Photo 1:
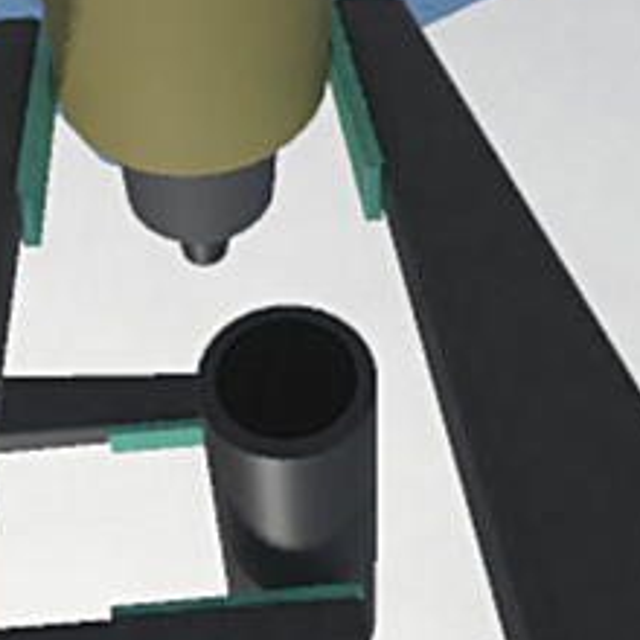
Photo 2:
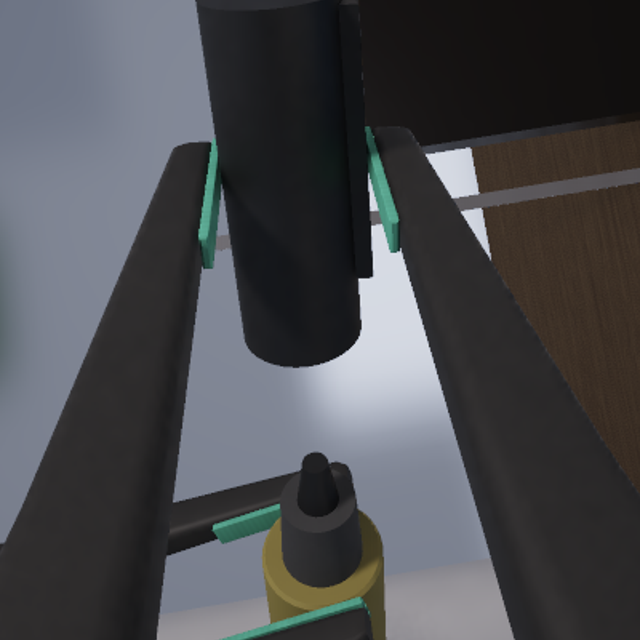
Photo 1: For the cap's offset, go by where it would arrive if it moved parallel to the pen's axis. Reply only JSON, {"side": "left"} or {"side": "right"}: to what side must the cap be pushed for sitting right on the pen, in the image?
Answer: {"side": "left"}
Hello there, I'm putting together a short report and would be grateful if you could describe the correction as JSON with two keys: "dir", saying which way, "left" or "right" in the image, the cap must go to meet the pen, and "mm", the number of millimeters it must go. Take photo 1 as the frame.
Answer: {"dir": "left", "mm": 7.1}
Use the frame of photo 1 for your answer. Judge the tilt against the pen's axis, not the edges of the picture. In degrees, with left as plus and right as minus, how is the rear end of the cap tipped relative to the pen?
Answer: -2°
